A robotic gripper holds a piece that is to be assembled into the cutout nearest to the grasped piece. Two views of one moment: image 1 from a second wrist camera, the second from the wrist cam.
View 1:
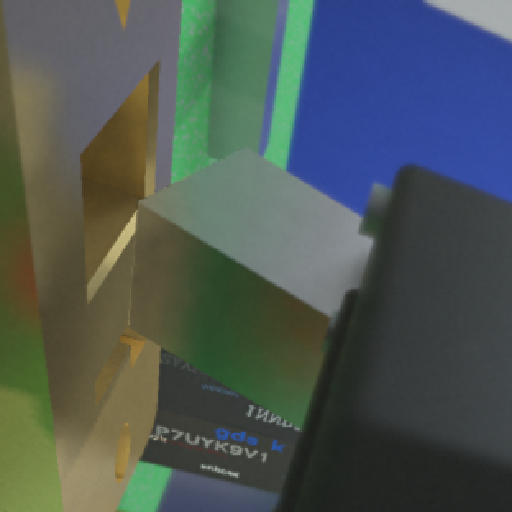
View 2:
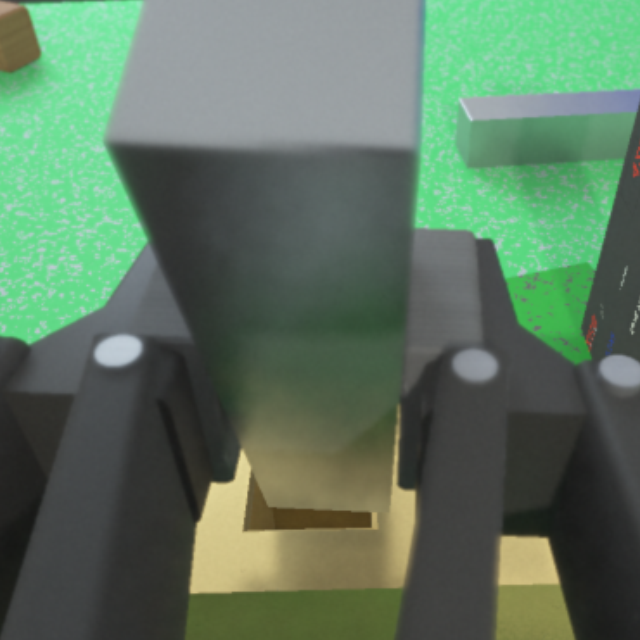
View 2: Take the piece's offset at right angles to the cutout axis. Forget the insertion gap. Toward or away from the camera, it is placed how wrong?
Too much toward the camera
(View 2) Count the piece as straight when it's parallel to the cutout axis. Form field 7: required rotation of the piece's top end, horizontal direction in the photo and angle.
Right, 2°
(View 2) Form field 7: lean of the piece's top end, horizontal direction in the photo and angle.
Left, 2°
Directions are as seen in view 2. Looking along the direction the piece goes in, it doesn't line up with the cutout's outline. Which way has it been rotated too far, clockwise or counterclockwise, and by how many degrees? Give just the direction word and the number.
clockwise 4
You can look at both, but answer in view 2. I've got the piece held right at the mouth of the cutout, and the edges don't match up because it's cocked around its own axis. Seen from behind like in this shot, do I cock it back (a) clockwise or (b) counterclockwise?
b
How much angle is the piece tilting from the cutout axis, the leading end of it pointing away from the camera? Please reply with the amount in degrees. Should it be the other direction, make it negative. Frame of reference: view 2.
20
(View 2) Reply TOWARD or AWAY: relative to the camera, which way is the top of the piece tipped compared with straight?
TOWARD
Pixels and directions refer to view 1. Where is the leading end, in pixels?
(185, 234)
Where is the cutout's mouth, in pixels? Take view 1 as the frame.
(123, 182)
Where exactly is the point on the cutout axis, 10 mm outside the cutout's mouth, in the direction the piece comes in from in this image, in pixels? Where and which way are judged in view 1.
(203, 209)
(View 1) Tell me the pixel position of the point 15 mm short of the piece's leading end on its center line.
(280, 291)
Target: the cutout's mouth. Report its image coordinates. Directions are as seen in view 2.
(313, 476)
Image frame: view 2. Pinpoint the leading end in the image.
(334, 453)
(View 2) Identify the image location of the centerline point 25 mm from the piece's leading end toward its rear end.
(326, 396)
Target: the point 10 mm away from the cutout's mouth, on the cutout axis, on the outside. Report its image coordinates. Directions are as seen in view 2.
(310, 442)
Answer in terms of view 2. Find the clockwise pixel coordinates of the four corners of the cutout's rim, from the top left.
(260, 433), (370, 432), (371, 524), (248, 527)
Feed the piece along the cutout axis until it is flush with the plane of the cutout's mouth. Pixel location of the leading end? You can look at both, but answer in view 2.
(335, 482)
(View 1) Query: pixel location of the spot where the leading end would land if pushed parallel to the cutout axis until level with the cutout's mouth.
(119, 213)
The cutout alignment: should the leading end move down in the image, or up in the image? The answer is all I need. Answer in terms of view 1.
Up
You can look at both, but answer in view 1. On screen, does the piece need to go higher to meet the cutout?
Yes
